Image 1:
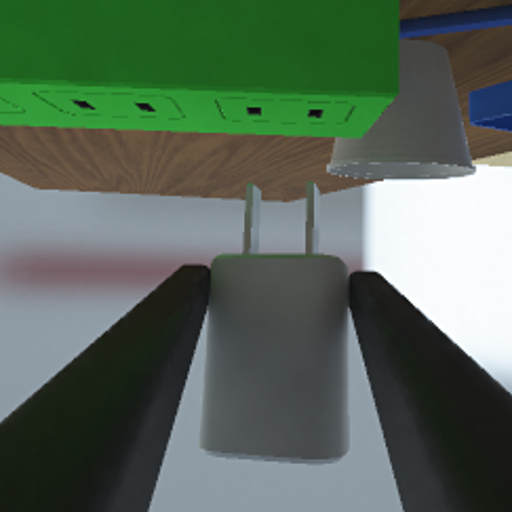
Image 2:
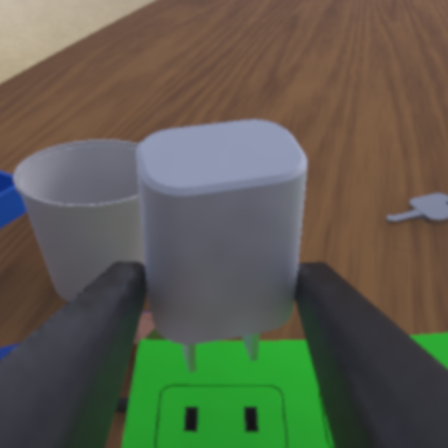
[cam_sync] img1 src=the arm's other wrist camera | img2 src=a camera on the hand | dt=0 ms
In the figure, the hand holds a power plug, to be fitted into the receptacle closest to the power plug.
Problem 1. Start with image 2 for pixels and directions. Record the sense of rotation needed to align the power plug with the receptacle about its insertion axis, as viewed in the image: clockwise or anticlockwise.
clockwise

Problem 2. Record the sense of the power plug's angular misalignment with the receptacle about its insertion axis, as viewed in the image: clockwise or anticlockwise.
anticlockwise

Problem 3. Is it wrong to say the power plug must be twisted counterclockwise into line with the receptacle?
Yes

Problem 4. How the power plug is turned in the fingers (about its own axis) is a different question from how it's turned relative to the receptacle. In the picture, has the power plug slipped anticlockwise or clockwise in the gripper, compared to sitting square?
anticlockwise

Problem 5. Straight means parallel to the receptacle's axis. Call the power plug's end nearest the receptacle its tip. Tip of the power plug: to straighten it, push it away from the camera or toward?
Toward

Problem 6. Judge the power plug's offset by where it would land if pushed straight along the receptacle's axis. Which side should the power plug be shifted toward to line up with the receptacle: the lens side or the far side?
the lens side

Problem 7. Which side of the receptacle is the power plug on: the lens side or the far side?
the far side
